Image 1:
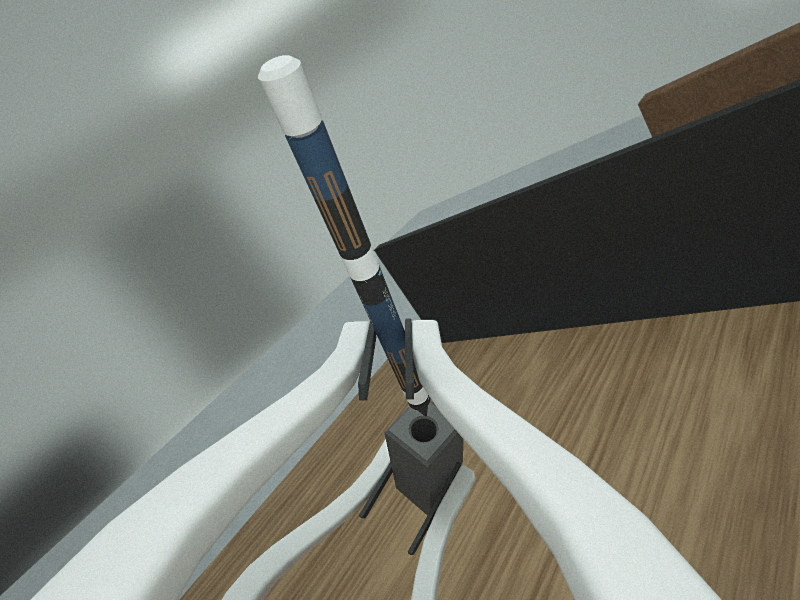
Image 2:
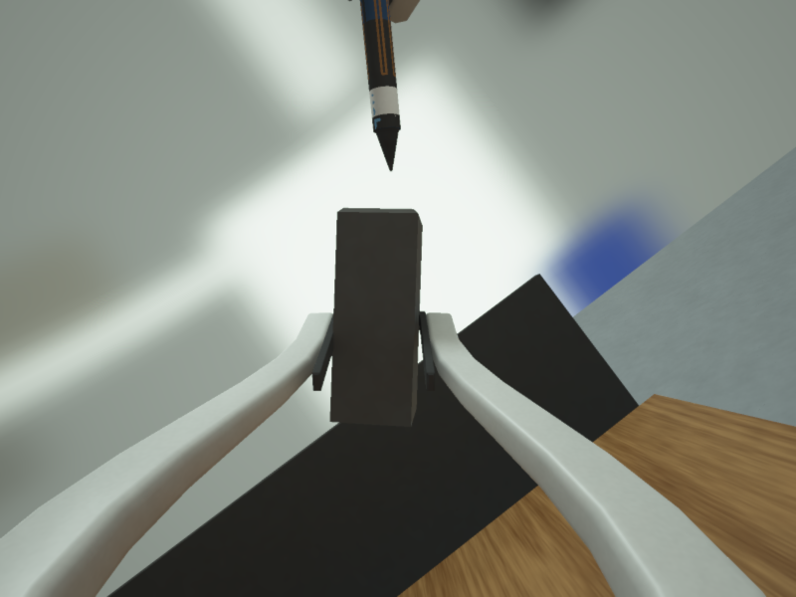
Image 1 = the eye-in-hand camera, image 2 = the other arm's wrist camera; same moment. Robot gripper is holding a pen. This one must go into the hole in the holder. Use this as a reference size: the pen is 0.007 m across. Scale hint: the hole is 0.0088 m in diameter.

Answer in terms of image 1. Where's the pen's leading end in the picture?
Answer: (425, 415)

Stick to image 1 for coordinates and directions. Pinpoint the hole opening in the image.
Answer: (423, 429)

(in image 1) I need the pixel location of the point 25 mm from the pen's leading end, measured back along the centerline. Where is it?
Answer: (408, 373)

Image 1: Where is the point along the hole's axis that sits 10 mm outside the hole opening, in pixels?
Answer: (422, 414)

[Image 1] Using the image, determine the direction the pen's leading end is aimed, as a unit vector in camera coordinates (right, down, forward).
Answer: [0.24, 0.65, 0.72]

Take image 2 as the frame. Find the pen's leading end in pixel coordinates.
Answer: (391, 171)

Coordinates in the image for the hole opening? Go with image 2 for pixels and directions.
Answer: (384, 213)

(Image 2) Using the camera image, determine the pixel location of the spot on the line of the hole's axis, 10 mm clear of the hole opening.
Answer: (385, 174)

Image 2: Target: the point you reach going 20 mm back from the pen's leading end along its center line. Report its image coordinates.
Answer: (383, 89)

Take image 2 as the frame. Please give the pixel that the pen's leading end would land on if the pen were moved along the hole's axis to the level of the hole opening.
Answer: (389, 214)

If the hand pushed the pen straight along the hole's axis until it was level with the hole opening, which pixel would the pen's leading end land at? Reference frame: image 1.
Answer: (427, 431)

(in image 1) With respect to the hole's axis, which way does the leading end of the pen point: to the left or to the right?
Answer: Right

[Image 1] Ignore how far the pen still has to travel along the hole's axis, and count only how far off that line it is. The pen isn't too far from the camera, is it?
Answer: No, it isn't.
